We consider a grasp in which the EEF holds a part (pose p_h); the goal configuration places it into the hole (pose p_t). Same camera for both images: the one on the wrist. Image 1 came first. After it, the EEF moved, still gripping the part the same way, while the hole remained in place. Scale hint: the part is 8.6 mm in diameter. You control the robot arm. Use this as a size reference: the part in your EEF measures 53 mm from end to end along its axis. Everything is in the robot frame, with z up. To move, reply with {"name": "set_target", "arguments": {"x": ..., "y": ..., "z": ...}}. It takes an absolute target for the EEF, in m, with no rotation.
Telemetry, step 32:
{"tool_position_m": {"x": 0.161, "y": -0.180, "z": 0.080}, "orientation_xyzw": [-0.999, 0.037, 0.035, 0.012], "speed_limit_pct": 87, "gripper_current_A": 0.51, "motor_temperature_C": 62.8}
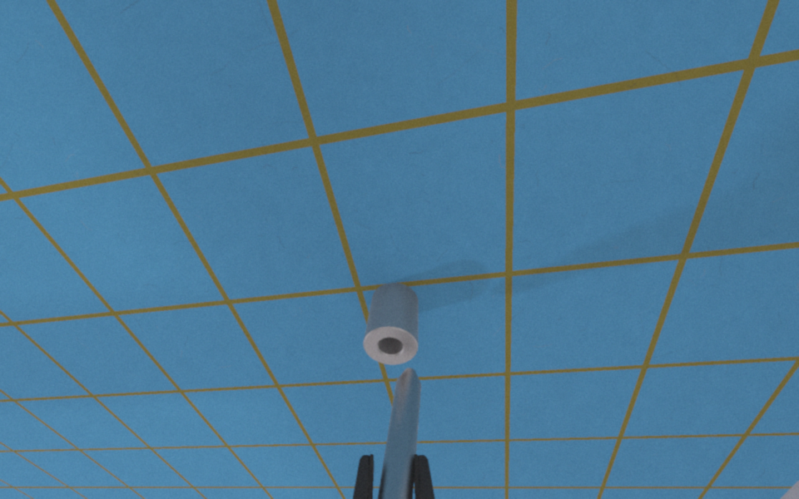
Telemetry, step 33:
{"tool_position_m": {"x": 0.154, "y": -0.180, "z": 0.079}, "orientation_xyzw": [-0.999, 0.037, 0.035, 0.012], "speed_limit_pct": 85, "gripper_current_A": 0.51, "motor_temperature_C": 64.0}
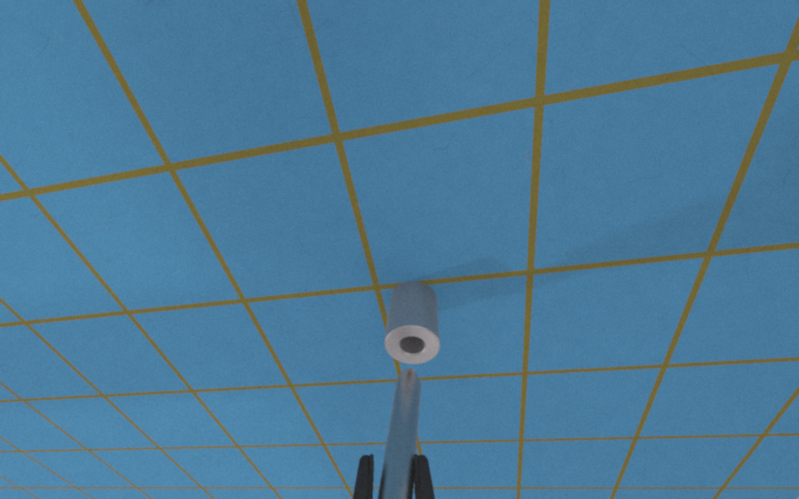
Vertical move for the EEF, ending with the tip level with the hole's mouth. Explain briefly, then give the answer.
Now at {"x": 0.154, "y": -0.180, "z": 0.079}
Move by {"x": 0.000, "y": 0.000, "z": -0.004}
x: 0.154 + 0.000 = 0.154
y: -0.180 + 0.000 = -0.180
z: 0.079 - 0.004 = 0.075
Final answer: {"name": "set_target", "arguments": {"x": 0.154, "y": -0.180, "z": 0.075}}
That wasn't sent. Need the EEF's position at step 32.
{"x": 0.161, "y": -0.180, "z": 0.080}
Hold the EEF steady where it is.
{"name": "set_target", "arguments": {"x": 0.154, "y": -0.180, "z": 0.079}}
